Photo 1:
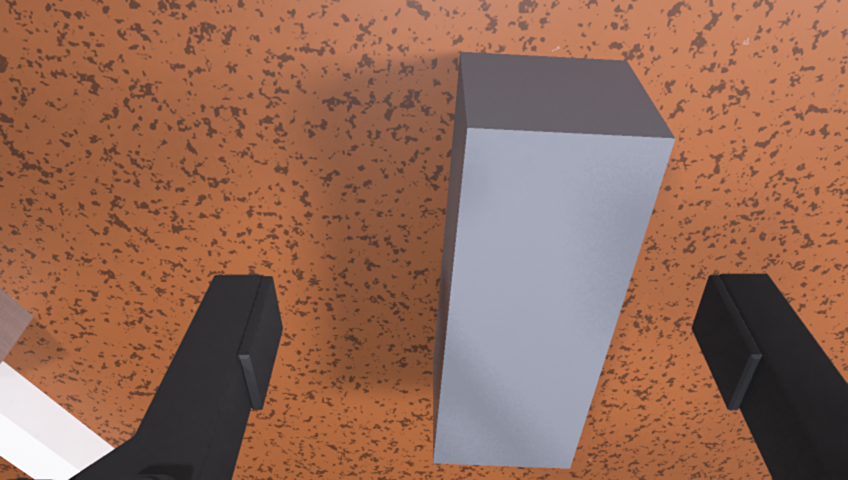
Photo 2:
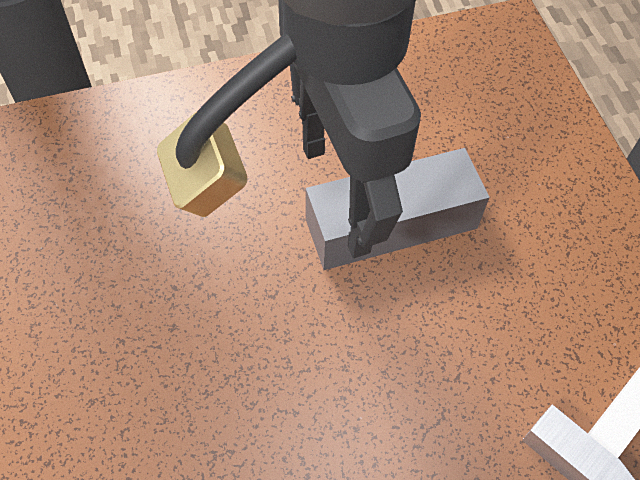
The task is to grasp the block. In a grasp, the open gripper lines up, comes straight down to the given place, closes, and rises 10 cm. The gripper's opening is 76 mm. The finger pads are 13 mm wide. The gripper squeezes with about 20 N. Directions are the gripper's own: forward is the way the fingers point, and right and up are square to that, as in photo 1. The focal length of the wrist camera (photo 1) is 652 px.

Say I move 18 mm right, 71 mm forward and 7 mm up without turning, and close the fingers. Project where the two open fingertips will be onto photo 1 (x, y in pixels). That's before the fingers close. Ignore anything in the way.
[393, 97] and [684, 95]

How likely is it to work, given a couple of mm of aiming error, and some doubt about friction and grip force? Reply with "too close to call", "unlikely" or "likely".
too close to call

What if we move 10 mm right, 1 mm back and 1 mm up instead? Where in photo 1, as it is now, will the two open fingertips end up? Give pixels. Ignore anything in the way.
[333, 301] and [759, 301]

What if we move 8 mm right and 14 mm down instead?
[329, 354] and [722, 353]

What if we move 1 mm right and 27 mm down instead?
[300, 398] and [670, 398]
